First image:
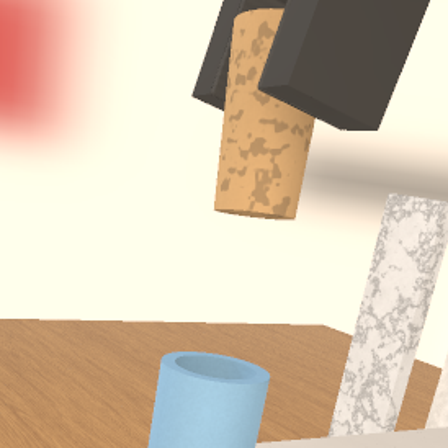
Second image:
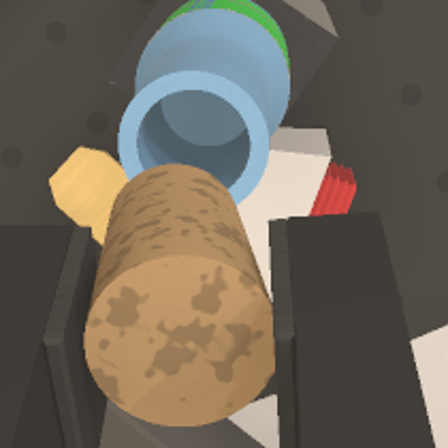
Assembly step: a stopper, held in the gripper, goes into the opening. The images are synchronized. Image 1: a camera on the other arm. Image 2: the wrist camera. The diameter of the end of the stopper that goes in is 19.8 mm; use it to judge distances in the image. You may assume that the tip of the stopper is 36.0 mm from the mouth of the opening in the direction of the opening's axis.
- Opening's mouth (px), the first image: (215, 366)
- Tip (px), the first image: (254, 214)
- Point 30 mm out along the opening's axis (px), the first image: (238, 240)
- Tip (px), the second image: (174, 225)
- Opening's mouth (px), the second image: (193, 145)
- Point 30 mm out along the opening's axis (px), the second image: (177, 194)
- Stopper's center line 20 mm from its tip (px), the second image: (177, 279)
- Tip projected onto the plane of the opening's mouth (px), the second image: (194, 160)
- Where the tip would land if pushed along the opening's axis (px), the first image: (225, 367)

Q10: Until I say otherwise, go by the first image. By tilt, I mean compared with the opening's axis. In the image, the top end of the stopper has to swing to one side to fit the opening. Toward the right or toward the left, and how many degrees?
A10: Toward the right, 2°

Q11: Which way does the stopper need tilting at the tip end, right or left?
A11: Left

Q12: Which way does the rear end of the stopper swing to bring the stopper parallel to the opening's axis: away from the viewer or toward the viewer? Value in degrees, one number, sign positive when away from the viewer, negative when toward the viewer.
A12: -7

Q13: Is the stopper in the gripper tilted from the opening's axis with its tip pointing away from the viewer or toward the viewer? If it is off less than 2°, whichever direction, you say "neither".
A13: Toward

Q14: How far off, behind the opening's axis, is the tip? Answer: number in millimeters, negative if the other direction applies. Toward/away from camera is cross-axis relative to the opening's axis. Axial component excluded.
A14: 1.3

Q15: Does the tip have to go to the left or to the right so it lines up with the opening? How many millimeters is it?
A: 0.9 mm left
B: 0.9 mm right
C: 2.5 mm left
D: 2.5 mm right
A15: C
